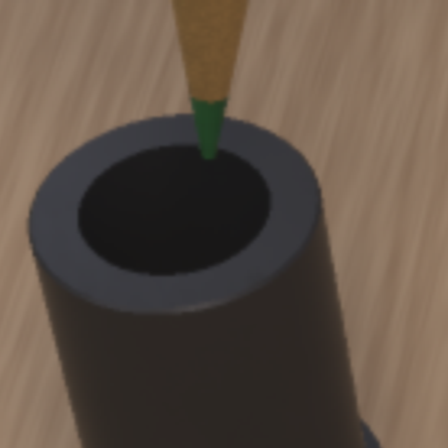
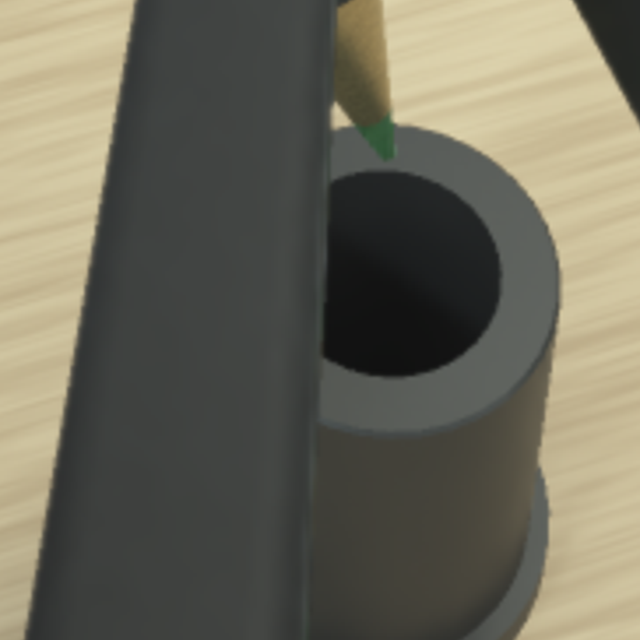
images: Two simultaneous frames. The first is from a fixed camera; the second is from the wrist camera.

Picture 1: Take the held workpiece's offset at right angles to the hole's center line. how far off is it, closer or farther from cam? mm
closer, 3.4 mm

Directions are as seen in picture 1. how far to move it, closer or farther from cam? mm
farther, 3.4 mm

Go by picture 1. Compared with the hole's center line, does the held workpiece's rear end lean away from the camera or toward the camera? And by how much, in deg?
11° away

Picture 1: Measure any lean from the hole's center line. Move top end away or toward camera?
toward

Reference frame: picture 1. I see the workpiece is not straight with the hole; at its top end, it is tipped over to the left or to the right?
It is tipped to the right.

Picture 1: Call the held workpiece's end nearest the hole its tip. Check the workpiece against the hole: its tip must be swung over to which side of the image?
Right
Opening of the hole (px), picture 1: (174, 209)
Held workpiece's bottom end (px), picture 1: (208, 155)
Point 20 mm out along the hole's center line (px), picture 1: (142, 58)
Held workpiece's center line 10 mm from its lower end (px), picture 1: (209, 66)
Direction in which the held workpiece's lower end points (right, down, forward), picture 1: [-0.13, 0.77, 0.63]
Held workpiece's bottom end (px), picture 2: (387, 154)
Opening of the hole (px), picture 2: (387, 270)
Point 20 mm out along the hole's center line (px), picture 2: (396, 138)
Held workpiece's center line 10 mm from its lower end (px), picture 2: (360, 85)
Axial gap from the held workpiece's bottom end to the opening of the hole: 9.2 mm
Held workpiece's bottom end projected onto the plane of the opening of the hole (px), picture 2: (383, 213)
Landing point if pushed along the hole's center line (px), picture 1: (222, 223)
